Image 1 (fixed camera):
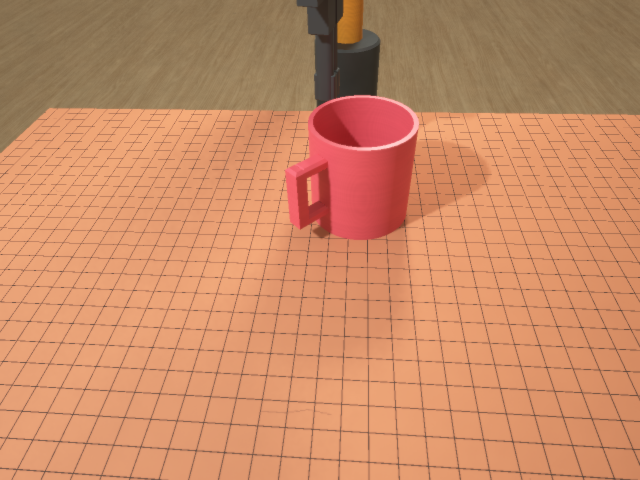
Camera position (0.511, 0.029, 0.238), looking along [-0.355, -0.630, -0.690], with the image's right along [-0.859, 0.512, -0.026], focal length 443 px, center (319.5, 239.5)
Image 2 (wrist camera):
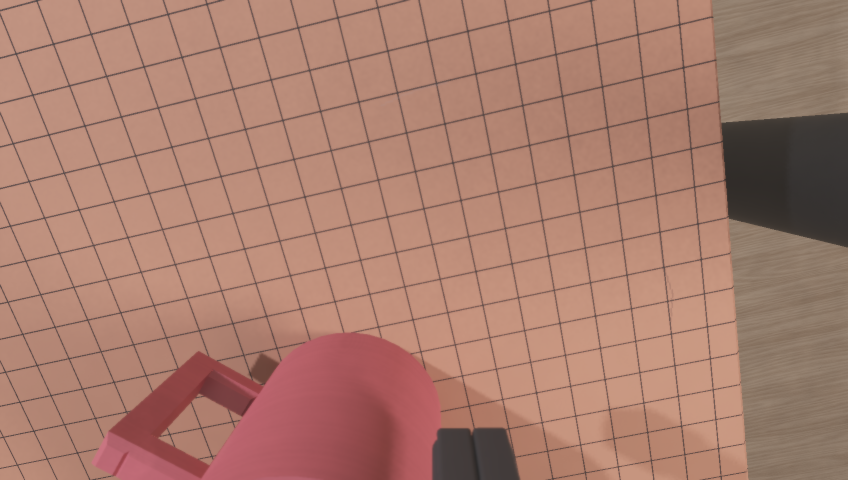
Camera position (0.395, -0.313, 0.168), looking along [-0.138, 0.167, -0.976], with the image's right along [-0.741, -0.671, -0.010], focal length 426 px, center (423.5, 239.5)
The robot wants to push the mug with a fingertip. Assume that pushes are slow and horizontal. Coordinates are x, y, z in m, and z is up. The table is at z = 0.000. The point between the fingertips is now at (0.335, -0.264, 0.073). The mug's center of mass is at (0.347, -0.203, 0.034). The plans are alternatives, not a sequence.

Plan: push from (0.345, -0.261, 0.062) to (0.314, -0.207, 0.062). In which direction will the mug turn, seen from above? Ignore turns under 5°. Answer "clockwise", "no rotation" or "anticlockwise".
clockwise

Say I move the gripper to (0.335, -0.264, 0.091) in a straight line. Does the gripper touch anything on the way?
No
